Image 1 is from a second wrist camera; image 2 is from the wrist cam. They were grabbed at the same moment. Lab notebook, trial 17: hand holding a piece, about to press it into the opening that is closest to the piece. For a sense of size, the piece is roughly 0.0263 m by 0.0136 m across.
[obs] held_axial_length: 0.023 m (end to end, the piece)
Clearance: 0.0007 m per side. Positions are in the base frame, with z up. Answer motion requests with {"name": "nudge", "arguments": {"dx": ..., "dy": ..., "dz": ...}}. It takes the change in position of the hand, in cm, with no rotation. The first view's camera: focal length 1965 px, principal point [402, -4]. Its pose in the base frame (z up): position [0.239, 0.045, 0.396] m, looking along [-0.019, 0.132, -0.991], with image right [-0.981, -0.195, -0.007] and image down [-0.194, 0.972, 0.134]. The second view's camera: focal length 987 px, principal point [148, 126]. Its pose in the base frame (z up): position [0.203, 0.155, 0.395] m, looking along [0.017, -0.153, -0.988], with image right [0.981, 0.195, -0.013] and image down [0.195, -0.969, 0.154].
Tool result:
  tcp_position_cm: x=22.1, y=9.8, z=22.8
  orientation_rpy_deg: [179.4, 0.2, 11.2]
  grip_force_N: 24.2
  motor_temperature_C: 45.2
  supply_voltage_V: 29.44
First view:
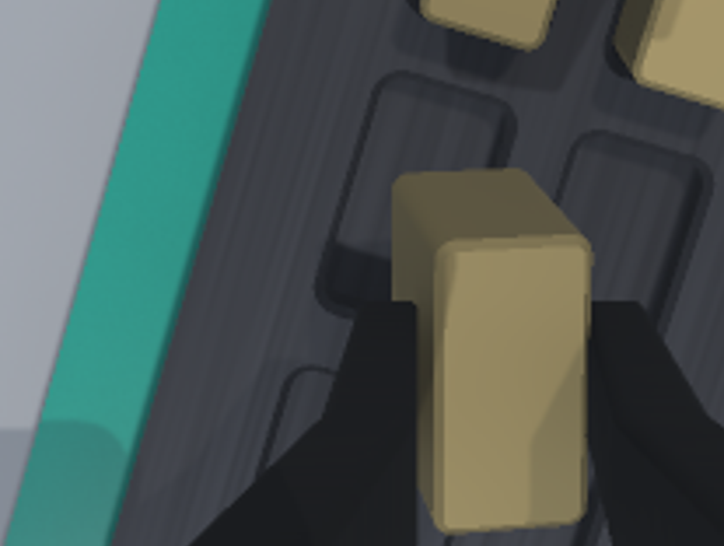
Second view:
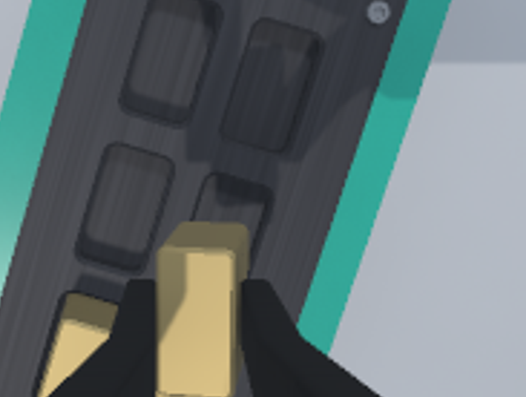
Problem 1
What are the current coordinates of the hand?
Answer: x=22.1, y=9.8, z=22.8
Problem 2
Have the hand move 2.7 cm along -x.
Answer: {"name": "nudge", "arguments": {"dx": -2.7, "dy": 0.0, "dz": 0.0}}
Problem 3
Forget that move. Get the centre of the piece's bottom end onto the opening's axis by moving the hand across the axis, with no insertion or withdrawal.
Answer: {"name": "nudge", "arguments": {"dx": 0.4, "dy": 0.1, "dz": 0.0}}
